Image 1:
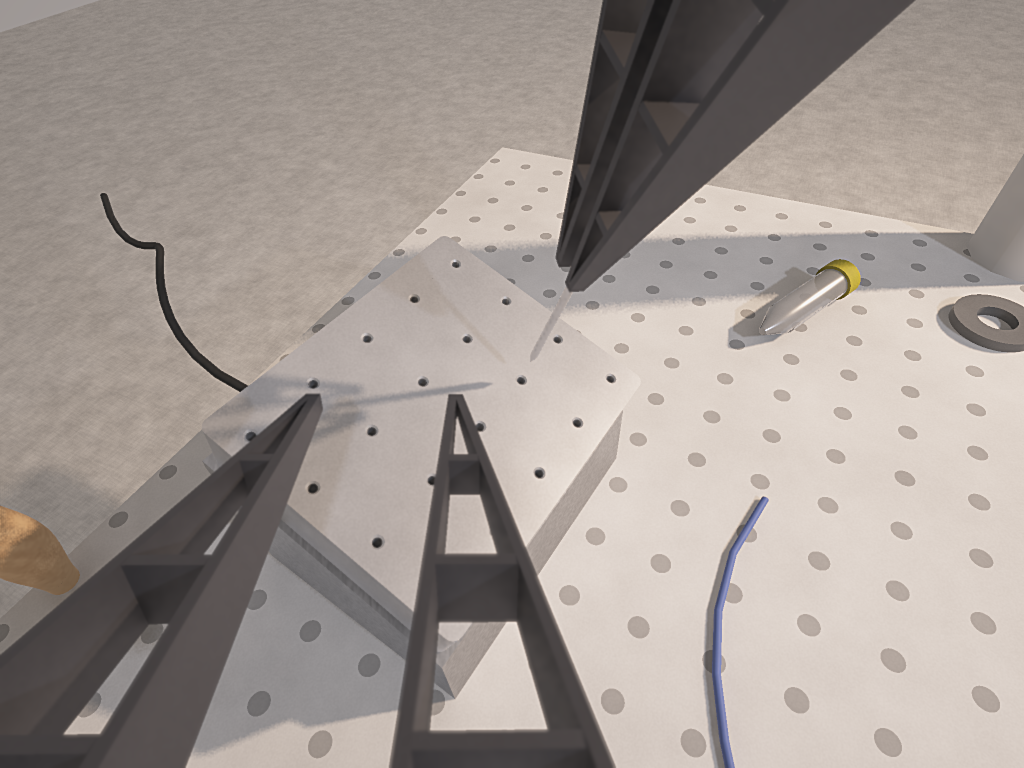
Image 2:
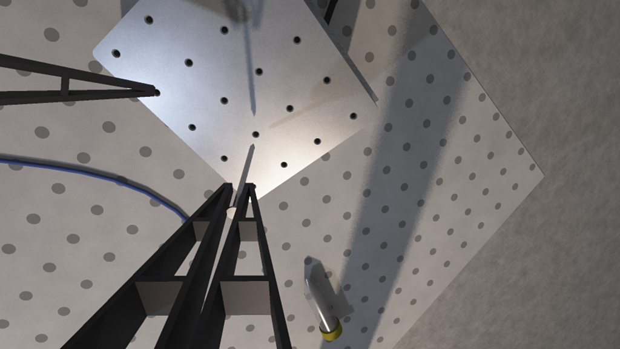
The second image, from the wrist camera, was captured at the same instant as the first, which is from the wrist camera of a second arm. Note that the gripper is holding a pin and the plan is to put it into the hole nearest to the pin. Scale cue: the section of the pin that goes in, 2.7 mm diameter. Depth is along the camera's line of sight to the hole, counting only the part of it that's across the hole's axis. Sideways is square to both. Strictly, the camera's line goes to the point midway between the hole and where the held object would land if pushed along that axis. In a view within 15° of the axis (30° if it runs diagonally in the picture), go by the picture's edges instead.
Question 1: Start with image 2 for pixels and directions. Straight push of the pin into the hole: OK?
Yes. It's lined up and straight, so slide it straight in.
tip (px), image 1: [530, 361]
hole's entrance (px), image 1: [521, 379]
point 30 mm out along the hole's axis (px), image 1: [545, 333]
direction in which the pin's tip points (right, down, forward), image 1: [-0.25, 0.50, 0.83]
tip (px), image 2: [253, 143]
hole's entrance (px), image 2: [255, 134]
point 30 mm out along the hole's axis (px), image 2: [248, 159]
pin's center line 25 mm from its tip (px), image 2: [246, 166]
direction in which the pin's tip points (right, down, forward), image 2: [-0.02, -0.52, 0.85]
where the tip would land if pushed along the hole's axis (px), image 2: [256, 134]
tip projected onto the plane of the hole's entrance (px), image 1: [521, 379]
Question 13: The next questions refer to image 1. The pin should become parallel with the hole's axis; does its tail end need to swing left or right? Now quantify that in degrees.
1° left
